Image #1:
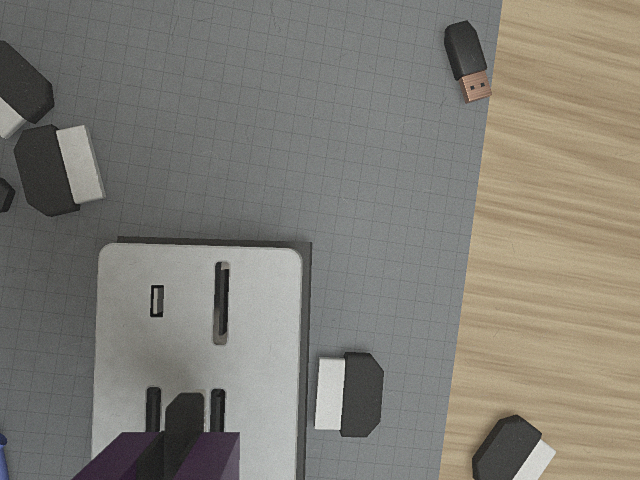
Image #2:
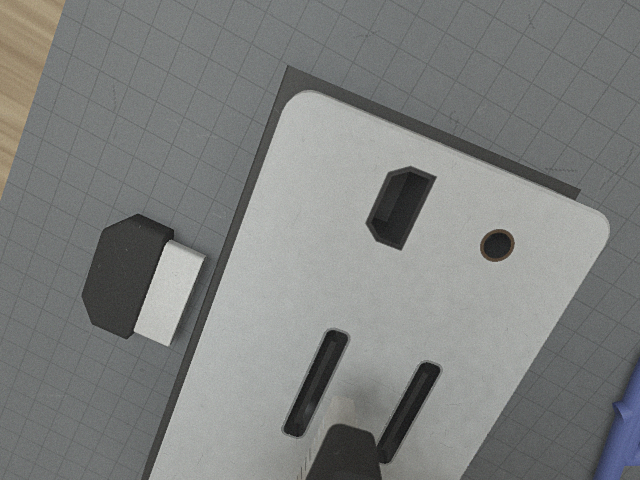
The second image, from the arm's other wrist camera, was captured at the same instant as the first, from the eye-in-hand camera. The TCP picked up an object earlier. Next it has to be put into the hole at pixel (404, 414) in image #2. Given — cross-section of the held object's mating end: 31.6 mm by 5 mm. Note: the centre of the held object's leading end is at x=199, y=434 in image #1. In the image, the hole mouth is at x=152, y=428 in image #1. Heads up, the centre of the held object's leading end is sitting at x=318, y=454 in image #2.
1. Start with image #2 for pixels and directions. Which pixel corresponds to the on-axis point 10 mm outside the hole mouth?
x=412, y=443

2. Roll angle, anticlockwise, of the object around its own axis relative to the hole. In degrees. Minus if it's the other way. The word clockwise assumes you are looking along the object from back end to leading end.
1

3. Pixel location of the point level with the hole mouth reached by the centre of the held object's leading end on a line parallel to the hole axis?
x=317, y=404

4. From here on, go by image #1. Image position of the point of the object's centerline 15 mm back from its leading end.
x=187, y=452

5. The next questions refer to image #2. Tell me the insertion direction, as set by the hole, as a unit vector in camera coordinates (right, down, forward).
[-0.02, -0.32, 0.95]

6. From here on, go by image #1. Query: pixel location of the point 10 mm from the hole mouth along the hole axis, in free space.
x=143, y=439

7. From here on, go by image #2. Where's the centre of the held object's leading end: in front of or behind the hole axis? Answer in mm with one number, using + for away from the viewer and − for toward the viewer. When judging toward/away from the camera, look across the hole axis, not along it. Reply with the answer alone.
-6.8

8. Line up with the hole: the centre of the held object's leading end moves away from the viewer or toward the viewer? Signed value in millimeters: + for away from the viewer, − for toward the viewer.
6.8

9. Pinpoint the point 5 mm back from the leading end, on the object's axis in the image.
x=319, y=472

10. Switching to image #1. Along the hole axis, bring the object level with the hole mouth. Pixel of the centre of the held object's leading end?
x=210, y=417

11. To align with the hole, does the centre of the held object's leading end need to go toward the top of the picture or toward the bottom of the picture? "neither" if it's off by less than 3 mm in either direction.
down

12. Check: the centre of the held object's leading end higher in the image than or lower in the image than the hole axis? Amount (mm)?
higher, 4.4 mm

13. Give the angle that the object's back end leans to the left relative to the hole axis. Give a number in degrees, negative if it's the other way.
0
